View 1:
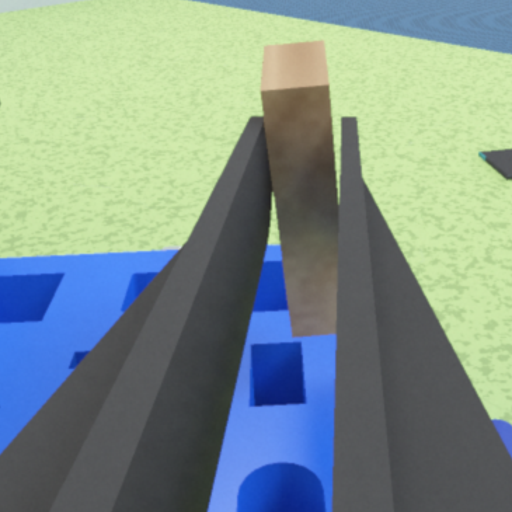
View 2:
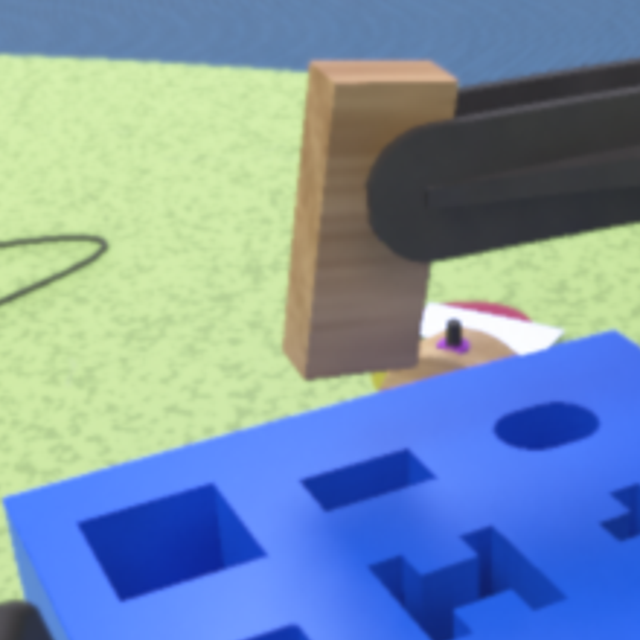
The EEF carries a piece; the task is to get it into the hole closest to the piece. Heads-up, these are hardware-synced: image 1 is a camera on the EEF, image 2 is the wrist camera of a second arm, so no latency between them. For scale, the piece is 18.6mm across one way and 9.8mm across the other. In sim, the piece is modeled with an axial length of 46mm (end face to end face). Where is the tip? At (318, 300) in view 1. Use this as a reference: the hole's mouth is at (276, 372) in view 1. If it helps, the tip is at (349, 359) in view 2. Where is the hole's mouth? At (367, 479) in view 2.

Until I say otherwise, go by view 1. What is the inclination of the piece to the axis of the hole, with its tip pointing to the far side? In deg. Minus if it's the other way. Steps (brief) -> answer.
If it were straight, the piece would be seen about 58° from end-on
It's seen about 51° from end-on
Its upper end leans 58 - 51 = 7° to the near side, so its tip points to the far side
So: 7

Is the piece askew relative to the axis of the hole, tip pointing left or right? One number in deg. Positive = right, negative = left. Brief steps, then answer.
Tip at (318, 300)
30 mm back along its center line: (303, 156)
If it were straight, that would be at (315, 146)
The difference has a component of 12.2 px left
At about 6.08 px/mm, that's 12.2 / 6.08 = 2.0 mm
Its upper end leans asin(2.0 / 30) = 4° that way, so its tip points right
So: 4

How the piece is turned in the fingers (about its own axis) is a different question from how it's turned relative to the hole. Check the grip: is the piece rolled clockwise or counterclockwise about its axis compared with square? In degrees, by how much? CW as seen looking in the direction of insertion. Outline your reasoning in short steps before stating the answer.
Across its tip, its midline runs from (292, 303) to (345, 298)
Square in the fingers, that would run from (292, 301) to (345, 299)
So it's rolled about 4° counterclockwise
So: 4 degrees counterclockwise

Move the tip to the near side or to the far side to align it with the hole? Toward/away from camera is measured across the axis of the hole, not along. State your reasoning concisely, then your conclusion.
View 1: tip at (318, 300), hole at (276, 372)
View 2: tip at (349, 359), hole at (367, 479)
Let g be the gap along the axis, d the offset away from view 1's camera, and s the offset to the right in view 1
s ≈ 8.3 mm
In view 1 it looks 12.1 mm out along the axis: 0.8 g + 0.61 d - 0.02 s = 12.1
In view 2 it looks -1.9 mm across the axis (right is positive): -0.92 d - 0.39 s = -1.9
Solving: g = 16.4 mm, d = -1.5 mm
So: far side

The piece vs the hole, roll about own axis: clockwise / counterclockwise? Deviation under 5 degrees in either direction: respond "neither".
neither

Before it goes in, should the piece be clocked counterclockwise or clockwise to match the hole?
counterclockwise
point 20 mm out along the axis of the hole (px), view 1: (272, 282)
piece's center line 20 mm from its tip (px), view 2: (363, 240)
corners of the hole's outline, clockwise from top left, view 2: (297, 480), (407, 447), (438, 477), (325, 512)
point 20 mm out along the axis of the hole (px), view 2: (362, 364)
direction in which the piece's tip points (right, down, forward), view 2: [-0.17, 0.84, 0.51]
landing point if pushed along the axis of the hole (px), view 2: (354, 452)
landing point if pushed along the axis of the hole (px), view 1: (320, 375)

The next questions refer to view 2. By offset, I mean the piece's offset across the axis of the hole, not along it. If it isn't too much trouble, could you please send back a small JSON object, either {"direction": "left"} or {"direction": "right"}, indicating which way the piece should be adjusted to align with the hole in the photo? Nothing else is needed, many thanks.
{"direction": "right"}

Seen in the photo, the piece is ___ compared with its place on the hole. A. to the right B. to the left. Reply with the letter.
B
